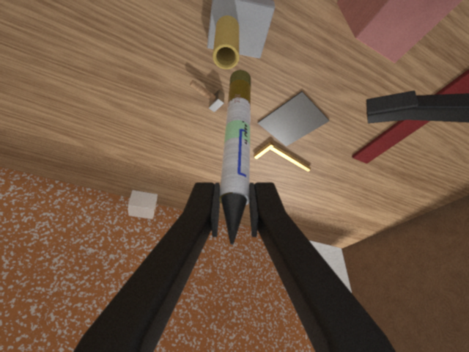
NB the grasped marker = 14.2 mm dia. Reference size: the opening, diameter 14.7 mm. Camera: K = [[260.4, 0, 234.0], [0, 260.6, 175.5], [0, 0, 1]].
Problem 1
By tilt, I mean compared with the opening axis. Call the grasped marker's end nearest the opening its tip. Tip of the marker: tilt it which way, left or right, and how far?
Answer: 2° to the left
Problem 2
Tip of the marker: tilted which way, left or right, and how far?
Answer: 2° to the right
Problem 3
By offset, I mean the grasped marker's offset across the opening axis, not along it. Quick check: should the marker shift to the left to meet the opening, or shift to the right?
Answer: It should shift to the left.
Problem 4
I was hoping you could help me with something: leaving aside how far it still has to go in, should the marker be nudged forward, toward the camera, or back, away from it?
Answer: back
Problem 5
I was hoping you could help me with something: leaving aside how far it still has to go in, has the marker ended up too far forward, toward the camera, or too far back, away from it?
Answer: forward
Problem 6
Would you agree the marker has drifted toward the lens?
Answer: Yes
